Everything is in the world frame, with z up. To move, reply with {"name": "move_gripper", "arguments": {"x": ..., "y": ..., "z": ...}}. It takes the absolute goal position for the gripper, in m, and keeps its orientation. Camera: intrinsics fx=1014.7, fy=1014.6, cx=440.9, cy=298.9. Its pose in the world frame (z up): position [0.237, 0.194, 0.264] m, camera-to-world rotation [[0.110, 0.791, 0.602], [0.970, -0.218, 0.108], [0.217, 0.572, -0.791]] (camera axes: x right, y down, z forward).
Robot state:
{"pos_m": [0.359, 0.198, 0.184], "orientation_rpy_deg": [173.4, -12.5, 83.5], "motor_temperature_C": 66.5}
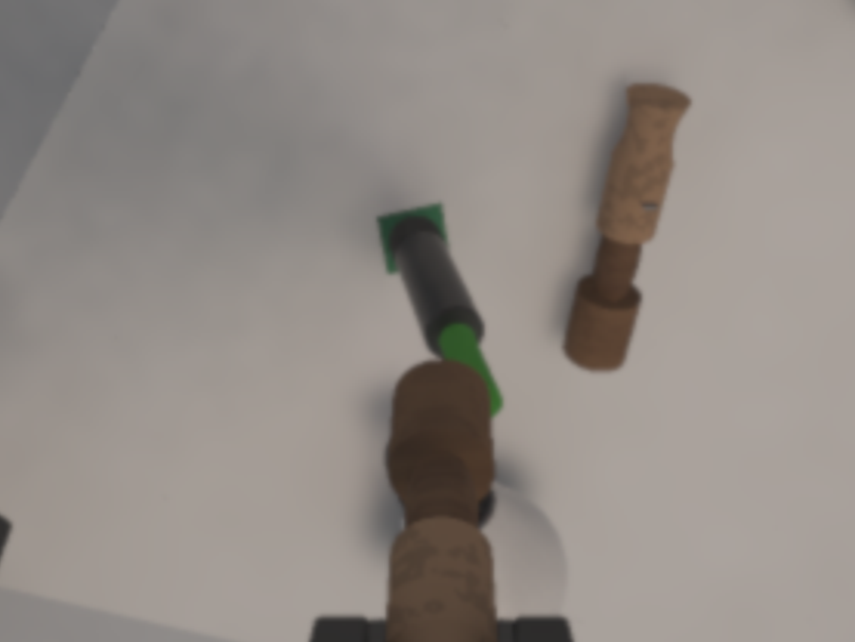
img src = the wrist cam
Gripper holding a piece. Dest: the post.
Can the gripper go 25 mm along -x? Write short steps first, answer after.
Now at [0.359, 0.198, 0.184]
Move by [-0.025, 0.000, 0.000]
x: 0.359 - 0.025 = 0.334
y: 0.198 + 0.000 = 0.198
z: 0.184 + 0.000 = 0.184
Final answer: {"name": "move_gripper", "arguments": {"x": 0.334, "y": 0.198, "z": 0.184}}
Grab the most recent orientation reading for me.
[173.4, -12.5, 83.5]
